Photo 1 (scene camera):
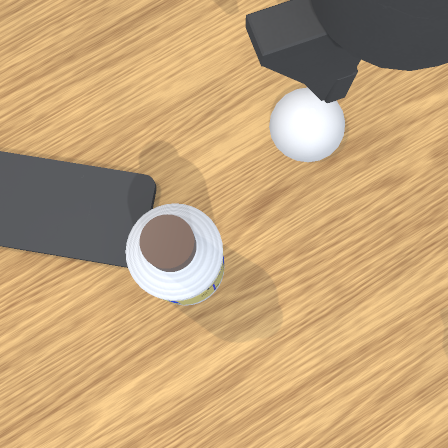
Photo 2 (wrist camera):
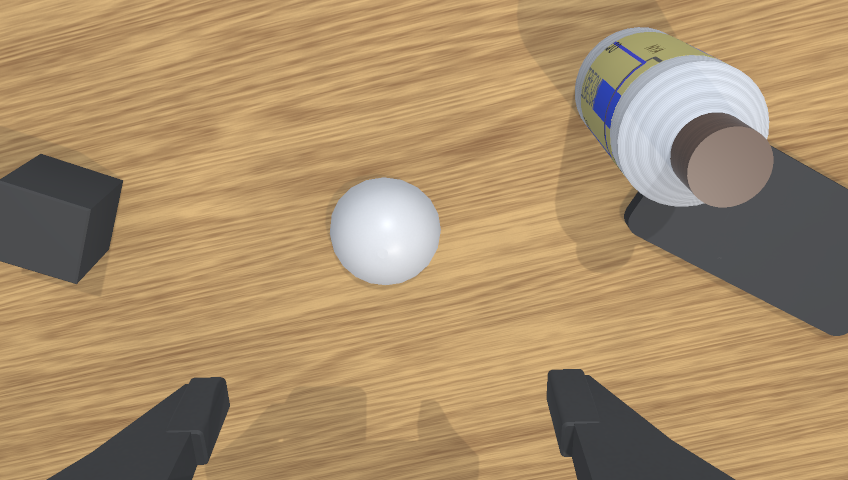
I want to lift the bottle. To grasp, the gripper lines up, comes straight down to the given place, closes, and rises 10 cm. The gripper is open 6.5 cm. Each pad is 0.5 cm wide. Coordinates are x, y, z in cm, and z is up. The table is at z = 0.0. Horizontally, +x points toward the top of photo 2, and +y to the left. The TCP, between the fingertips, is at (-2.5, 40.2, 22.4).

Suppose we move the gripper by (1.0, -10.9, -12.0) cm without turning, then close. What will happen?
It's held firmly, and lifts cleanly.
